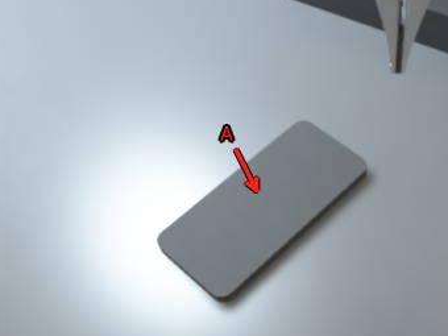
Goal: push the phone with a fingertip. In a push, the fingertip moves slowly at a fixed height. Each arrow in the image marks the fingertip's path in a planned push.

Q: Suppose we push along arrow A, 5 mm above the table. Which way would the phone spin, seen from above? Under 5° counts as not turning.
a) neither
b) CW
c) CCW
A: a
